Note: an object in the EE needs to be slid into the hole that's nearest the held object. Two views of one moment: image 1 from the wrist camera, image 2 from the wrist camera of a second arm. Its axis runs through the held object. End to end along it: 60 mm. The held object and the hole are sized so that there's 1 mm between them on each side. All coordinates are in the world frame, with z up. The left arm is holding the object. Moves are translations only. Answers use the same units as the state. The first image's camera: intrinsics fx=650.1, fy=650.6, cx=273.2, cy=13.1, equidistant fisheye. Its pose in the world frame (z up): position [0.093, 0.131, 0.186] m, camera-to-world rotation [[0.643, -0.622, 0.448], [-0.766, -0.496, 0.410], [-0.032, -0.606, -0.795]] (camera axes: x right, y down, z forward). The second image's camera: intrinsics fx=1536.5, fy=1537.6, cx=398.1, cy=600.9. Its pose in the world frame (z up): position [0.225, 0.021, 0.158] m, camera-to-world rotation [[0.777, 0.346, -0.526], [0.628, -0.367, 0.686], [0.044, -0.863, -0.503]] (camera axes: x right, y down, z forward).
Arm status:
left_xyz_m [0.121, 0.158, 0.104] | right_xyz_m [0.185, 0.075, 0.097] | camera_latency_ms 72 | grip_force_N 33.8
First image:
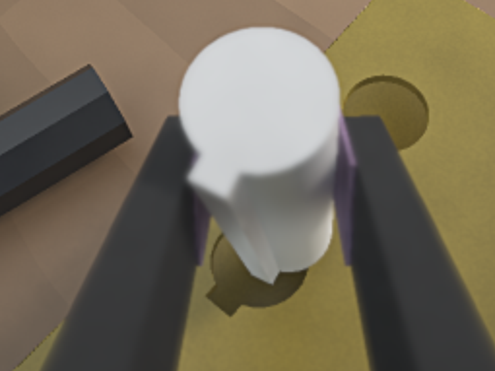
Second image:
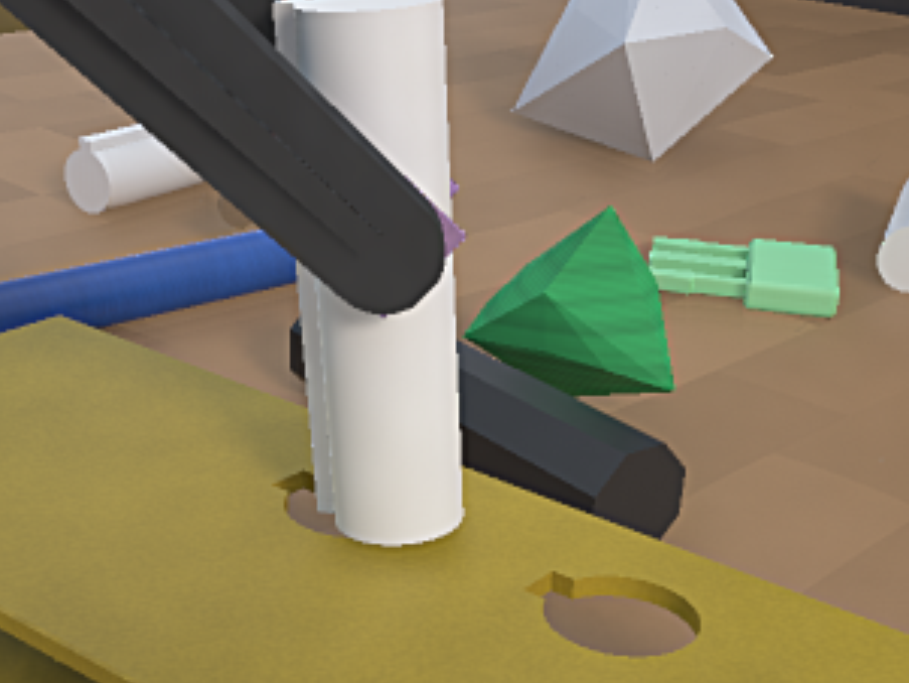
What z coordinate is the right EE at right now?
0.097 m
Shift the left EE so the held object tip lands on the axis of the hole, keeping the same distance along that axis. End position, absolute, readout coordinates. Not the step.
[0.113, 0.159, 0.104]
